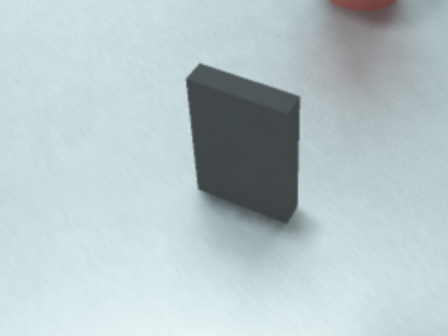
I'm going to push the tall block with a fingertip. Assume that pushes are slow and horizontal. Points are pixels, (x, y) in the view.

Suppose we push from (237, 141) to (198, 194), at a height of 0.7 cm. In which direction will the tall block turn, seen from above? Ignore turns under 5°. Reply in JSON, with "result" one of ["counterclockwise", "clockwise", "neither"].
{"result": "counterclockwise"}
